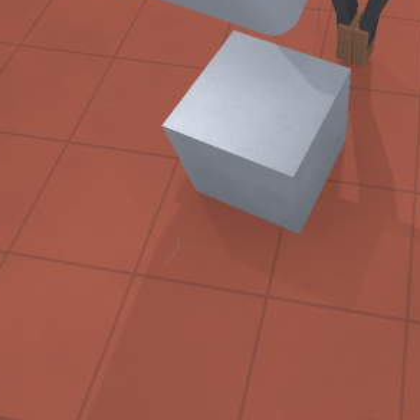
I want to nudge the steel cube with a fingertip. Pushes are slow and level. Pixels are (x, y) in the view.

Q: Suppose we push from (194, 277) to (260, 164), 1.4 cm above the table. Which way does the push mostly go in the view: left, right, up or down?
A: up

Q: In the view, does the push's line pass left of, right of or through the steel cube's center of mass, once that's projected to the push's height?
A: Through it

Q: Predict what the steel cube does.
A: It slides along with almost no turn.
